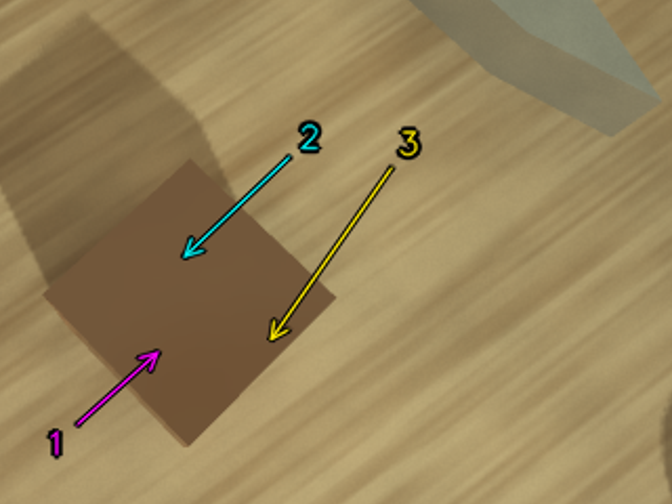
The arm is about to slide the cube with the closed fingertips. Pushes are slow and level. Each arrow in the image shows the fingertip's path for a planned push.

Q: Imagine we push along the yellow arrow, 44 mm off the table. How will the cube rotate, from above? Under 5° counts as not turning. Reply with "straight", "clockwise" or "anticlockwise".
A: clockwise
